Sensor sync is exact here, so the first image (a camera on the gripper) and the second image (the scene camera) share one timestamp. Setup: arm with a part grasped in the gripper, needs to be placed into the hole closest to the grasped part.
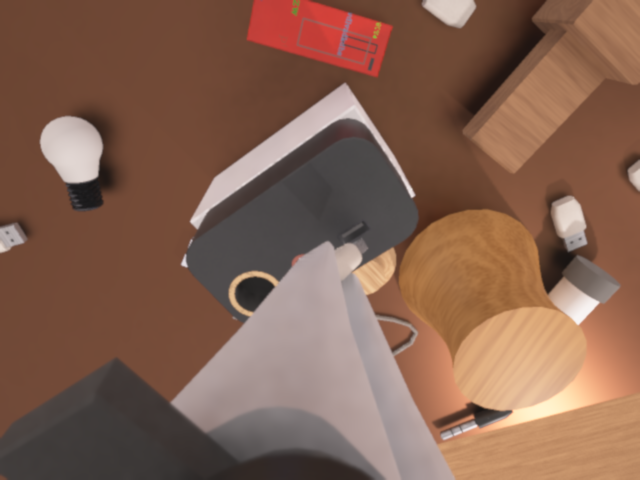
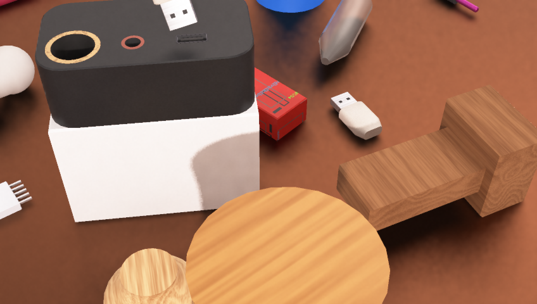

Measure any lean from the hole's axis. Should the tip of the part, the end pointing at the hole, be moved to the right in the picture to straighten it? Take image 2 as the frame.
No
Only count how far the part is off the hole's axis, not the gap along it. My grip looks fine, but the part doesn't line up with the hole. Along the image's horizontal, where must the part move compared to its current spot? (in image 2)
To the right of it.
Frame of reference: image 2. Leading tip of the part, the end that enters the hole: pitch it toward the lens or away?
Away
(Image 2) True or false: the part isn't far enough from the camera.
True
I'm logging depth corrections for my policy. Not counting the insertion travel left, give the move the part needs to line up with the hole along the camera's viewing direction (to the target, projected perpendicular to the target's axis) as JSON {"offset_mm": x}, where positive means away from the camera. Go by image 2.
{"offset_mm": 2.0}
